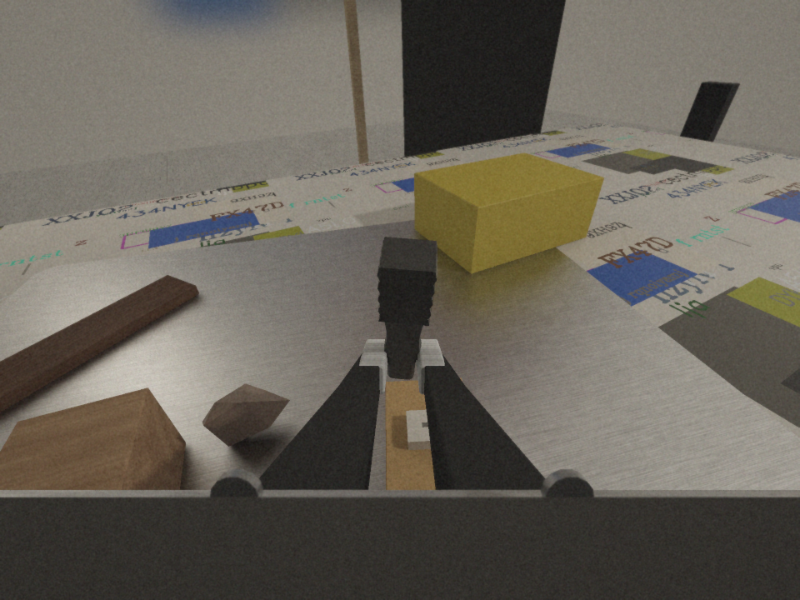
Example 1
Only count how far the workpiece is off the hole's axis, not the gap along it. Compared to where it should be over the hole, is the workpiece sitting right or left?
left
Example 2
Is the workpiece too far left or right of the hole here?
left
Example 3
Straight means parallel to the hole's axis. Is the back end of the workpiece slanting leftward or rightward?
It slants rightward.
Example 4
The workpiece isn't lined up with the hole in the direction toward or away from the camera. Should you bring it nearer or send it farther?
Nearer
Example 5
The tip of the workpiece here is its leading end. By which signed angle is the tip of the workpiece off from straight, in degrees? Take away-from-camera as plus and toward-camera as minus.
+14.9°
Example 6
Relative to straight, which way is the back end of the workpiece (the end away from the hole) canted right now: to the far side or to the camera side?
Camera side
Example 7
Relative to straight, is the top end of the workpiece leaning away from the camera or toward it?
It leans 14.9 degrees toward the camera.
